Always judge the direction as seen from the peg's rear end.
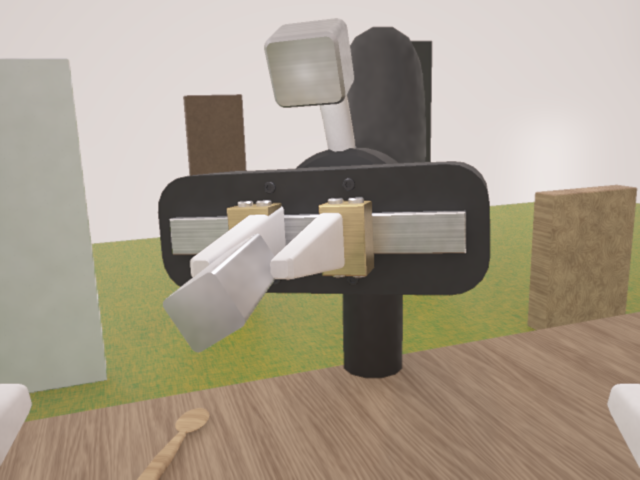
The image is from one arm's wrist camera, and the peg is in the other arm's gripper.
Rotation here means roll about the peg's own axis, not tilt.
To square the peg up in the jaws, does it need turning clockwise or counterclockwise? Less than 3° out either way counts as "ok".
counterclockwise
